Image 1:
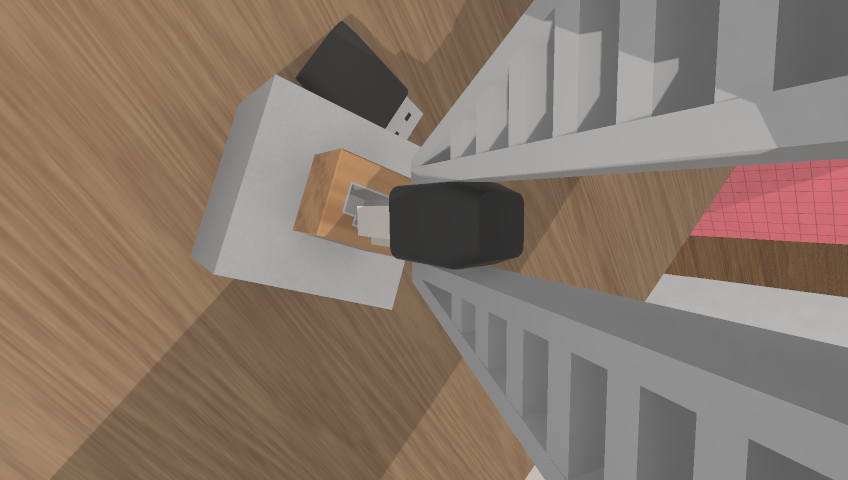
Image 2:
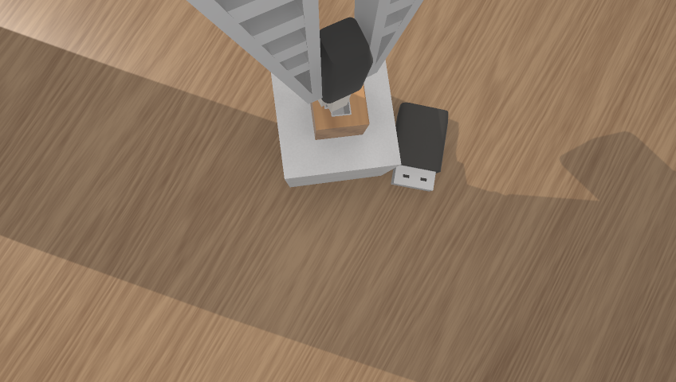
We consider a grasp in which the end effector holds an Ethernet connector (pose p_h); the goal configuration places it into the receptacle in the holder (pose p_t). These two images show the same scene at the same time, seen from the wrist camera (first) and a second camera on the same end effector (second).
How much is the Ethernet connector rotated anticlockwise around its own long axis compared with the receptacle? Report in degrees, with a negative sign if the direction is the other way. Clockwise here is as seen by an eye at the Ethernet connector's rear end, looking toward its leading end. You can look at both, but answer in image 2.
18.9
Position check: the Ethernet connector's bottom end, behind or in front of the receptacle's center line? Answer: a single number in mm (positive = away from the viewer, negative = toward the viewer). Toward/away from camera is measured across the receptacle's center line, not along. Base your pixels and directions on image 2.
-1.3
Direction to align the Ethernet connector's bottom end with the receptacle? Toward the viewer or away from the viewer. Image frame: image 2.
Away
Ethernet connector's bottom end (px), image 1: (379, 219)
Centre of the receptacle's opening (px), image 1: (369, 205)
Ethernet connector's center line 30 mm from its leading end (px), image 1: (466, 224)
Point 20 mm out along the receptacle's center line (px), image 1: (415, 205)
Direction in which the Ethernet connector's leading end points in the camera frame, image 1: [-0.59, -0.07, 0.80]
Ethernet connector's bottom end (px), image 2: (331, 94)
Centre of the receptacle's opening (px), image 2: (339, 99)
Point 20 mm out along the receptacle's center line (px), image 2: (344, 78)
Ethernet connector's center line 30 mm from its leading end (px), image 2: (340, 56)
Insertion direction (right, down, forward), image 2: [-0.09, 0.08, 0.99]
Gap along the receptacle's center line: 6.4 mm
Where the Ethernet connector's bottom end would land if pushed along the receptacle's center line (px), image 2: (330, 100)
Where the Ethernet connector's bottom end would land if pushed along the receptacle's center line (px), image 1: (366, 218)
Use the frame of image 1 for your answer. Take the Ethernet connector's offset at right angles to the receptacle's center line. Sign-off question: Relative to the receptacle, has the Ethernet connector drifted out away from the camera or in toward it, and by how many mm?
In toward the camera, 0.7 mm
